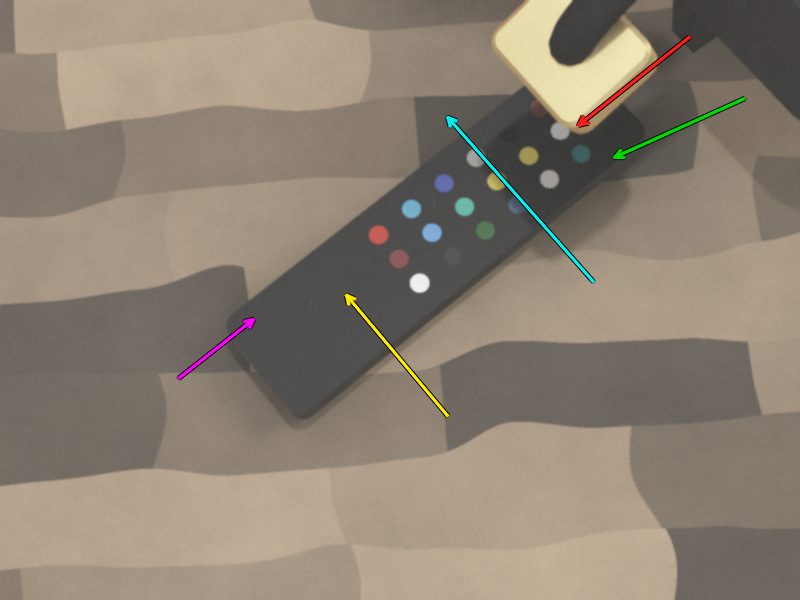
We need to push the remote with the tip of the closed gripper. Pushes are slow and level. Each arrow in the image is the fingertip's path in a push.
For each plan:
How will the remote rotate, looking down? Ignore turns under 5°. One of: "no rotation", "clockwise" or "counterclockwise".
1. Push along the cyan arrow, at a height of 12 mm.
counterclockwise
